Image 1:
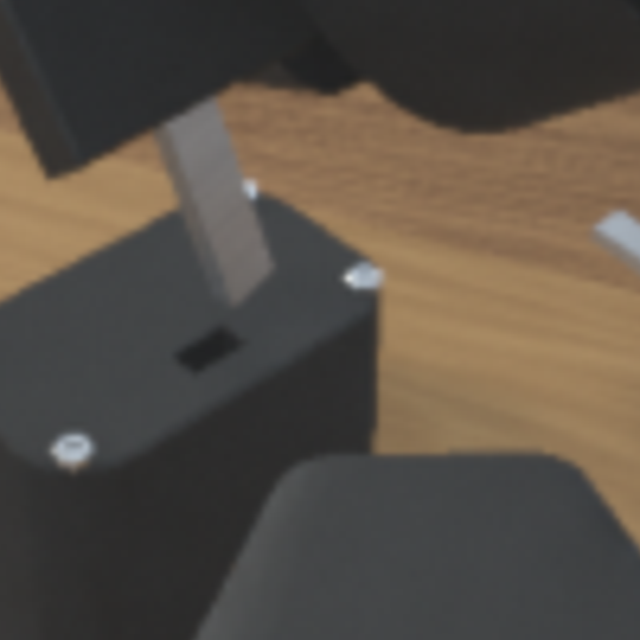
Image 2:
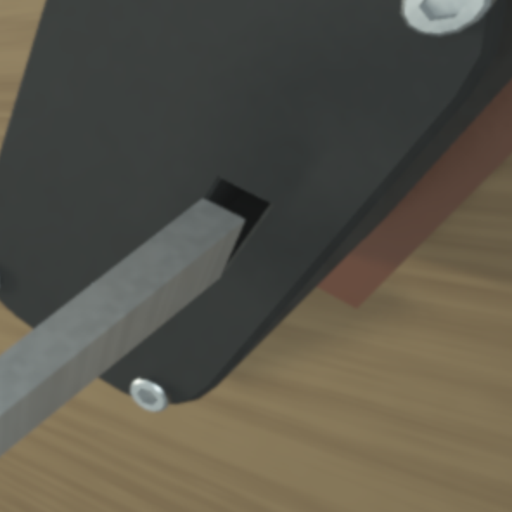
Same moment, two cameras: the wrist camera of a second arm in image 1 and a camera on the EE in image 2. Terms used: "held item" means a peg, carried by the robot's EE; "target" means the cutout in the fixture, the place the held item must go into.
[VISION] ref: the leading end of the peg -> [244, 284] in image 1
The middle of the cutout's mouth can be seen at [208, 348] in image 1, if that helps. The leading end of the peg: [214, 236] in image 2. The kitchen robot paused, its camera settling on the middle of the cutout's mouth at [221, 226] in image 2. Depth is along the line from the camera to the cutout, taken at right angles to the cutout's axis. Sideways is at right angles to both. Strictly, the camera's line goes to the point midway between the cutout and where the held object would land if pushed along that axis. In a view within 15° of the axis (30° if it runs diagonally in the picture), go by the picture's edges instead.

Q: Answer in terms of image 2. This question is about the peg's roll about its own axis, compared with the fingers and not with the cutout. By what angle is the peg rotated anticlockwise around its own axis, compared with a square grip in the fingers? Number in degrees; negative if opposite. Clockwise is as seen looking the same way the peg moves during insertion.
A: -6
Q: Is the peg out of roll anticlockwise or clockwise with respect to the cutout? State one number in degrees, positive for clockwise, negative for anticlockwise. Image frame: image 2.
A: -5
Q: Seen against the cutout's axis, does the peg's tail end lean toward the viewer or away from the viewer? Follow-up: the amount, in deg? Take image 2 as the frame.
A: Away, 15°
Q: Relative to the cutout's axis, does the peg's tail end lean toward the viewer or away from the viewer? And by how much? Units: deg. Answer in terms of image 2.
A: Away, 15°
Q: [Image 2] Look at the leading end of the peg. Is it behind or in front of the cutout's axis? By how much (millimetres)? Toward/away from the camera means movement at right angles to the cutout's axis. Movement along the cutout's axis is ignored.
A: In front, 6 mm
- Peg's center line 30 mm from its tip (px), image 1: [191, 137]
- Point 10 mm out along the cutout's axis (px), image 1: [207, 297]
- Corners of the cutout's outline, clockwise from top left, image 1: [171, 354], [222, 324], [246, 342], [194, 372]
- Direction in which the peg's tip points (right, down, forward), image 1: [0.22, 0.70, 0.68]
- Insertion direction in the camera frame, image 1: [-0.01, 0.80, 0.60]
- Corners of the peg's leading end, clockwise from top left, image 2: [208, 201], [242, 218], [219, 270], [190, 253]
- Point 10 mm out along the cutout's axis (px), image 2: [174, 263]
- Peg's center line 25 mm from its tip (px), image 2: [34, 380]
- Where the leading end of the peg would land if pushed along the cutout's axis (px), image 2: [264, 196]
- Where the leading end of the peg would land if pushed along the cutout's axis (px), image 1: [245, 337]
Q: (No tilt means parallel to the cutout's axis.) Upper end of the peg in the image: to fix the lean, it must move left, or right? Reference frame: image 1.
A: right
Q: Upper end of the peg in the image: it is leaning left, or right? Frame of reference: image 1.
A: left
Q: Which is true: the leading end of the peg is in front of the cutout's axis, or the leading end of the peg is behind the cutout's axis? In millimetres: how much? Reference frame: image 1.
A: Behind, 2 mm
